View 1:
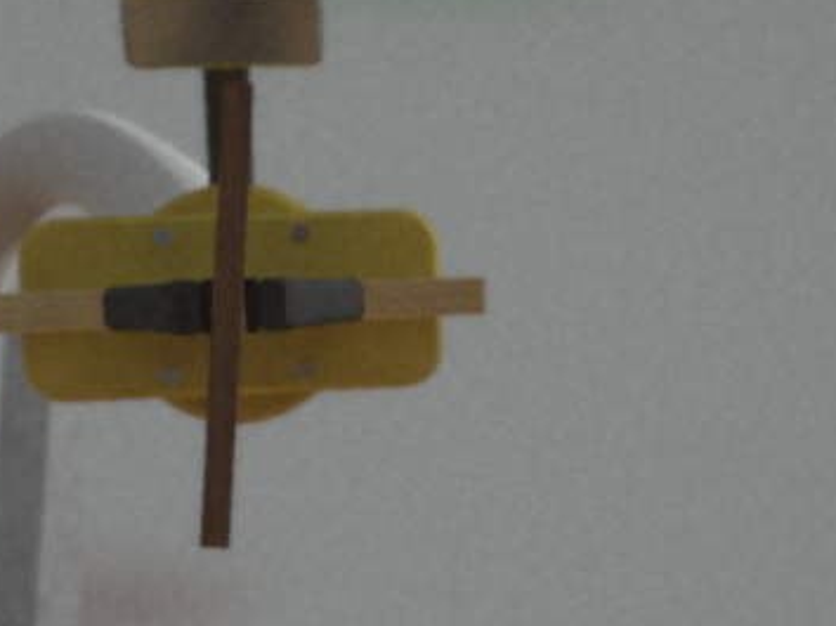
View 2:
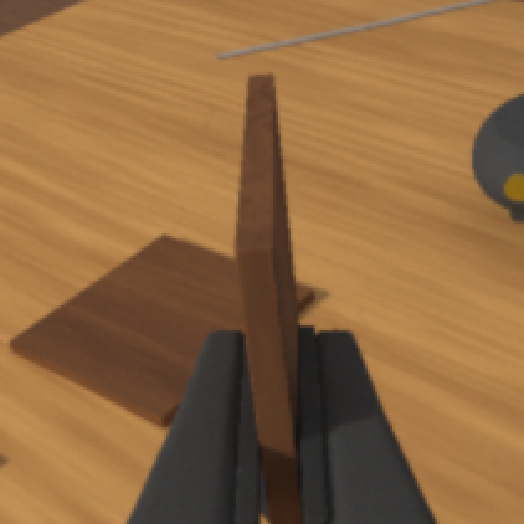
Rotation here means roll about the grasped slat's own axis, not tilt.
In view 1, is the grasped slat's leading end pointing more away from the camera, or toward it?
toward
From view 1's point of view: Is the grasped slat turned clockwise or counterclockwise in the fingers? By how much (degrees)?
5° clockwise
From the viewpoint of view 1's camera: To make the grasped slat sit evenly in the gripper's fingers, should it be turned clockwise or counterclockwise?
counterclockwise
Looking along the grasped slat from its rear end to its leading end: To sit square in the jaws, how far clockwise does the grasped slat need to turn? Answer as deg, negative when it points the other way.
+5
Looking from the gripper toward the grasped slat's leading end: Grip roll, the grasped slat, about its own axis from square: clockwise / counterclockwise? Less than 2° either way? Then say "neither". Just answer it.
counterclockwise
